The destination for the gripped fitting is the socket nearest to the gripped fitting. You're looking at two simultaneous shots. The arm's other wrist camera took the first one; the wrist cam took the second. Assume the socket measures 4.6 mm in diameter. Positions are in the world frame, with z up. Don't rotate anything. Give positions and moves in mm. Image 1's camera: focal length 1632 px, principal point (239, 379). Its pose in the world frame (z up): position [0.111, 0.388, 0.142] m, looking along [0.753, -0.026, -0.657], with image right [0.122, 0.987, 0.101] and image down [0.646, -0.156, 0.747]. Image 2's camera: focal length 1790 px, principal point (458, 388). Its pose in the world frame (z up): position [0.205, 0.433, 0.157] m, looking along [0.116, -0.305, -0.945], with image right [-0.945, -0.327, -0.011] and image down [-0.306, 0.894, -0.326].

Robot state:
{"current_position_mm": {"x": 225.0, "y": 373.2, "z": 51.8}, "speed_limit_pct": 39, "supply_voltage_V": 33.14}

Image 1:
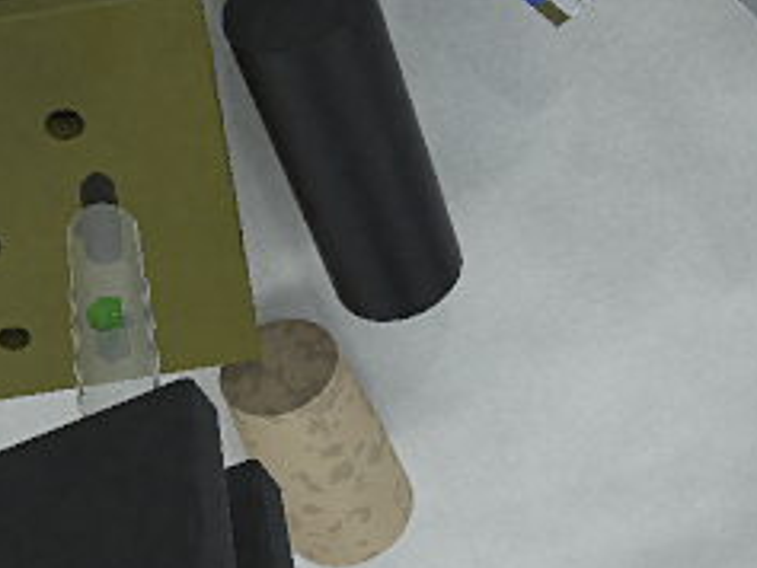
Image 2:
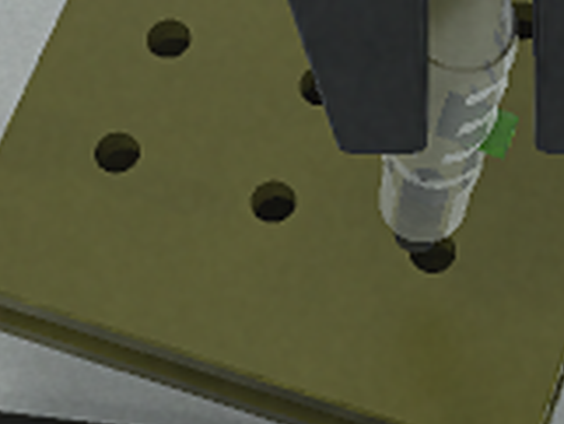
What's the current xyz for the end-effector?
{"x": 225.0, "y": 373.2, "z": 51.8}

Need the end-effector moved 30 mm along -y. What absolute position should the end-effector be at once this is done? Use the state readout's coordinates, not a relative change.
{"x": 225.0, "y": 343.2, "z": 51.8}

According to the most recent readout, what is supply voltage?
33.14 V

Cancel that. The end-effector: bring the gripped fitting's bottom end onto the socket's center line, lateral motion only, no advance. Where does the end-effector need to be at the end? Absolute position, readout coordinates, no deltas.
{"x": 224.6, "y": 369.9, "z": 51.8}
